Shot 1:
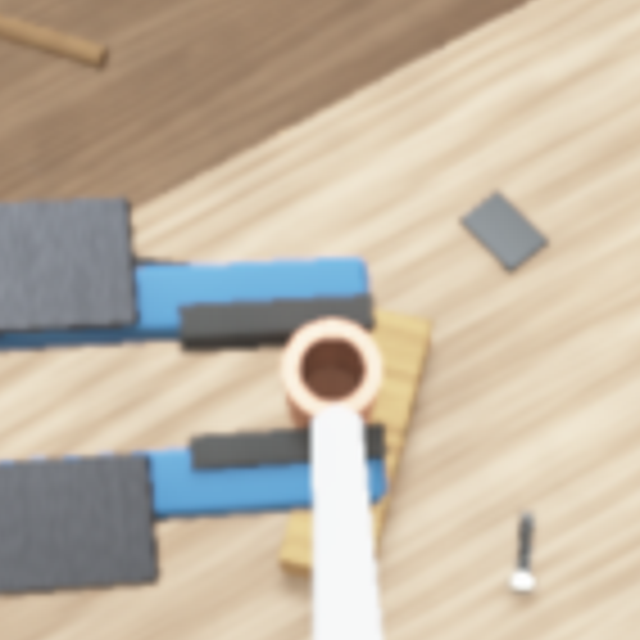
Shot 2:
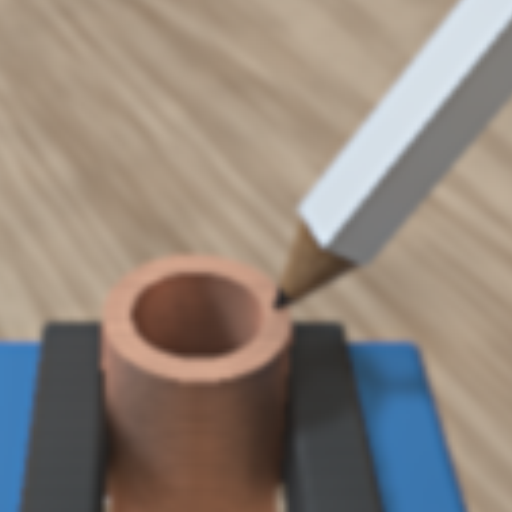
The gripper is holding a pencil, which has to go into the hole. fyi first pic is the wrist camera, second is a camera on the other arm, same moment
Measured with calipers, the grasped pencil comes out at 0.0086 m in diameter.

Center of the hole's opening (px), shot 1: (332, 369)
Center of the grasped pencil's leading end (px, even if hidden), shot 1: (336, 408)
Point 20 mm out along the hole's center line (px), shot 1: (333, 343)
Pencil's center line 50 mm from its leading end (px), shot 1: (342, 526)
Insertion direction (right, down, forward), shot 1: [0.00, 0.06, 1.00]
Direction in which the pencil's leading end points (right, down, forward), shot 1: [-0.01, -0.43, 0.90]
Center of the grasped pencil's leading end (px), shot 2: (276, 308)
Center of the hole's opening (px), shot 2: (197, 314)
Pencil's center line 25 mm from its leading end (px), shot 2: (443, 103)
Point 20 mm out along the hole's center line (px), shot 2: (200, 124)
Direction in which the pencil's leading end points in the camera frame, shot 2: [-0.48, 0.71, 0.51]
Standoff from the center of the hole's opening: 0.7 mm
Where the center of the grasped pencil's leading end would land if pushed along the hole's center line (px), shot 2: (276, 313)
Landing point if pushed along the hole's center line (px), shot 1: (336, 409)

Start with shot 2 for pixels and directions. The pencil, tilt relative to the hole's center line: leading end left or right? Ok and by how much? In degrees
Left, 29°

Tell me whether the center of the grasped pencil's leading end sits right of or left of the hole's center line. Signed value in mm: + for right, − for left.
7.0

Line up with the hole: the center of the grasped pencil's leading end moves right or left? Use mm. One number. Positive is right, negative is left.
-7.0

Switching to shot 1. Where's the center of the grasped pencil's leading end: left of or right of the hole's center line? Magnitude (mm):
Right, 0.6 mm
